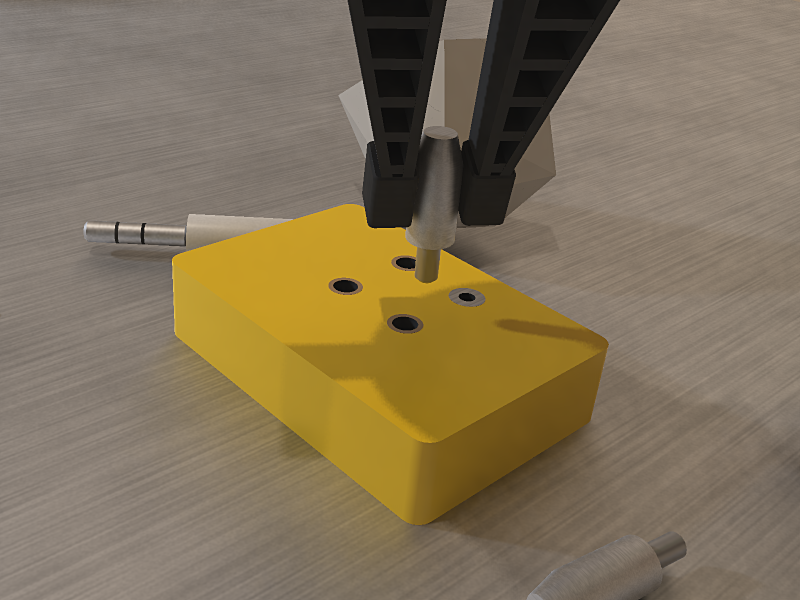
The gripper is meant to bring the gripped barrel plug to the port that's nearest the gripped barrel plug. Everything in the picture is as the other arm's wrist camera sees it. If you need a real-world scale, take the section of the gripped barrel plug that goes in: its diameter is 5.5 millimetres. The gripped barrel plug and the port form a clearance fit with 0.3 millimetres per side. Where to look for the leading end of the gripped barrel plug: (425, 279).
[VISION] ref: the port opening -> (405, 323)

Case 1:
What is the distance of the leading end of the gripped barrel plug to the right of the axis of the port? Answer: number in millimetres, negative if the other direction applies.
3.6

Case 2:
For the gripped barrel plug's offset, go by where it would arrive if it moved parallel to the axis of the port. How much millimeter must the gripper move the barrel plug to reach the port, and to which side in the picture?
3.6 mm to the left

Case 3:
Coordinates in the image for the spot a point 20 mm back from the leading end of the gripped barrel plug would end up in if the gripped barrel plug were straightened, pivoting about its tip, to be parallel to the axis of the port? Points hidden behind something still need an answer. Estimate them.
(435, 200)

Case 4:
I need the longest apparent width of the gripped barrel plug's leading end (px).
16 px

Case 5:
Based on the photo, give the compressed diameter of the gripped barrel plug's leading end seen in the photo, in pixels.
8 px

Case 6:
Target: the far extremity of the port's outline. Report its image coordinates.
(406, 316)

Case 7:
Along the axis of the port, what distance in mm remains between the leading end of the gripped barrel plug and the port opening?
9.2 mm

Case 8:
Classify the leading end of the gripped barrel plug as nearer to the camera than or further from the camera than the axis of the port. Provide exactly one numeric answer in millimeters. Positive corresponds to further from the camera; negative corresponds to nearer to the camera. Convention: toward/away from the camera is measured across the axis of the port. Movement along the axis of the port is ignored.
5.9

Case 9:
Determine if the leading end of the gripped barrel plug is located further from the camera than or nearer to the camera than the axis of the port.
further

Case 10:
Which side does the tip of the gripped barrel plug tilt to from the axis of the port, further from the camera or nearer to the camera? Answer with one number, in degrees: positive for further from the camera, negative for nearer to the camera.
2.1

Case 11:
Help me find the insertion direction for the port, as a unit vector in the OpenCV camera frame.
[-0.09, 0.86, 0.50]

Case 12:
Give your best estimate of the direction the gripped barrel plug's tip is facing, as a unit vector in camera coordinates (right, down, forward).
[-0.07, 0.84, 0.53]

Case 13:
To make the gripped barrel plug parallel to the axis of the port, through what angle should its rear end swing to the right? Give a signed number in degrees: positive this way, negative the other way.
0.9

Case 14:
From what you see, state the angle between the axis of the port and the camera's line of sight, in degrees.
58.5°

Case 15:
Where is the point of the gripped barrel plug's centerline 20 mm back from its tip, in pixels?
(433, 202)

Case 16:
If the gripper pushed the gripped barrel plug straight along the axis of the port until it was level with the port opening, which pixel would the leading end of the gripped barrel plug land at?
(421, 312)

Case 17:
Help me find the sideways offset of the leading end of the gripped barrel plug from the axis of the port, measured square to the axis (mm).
6.9 mm
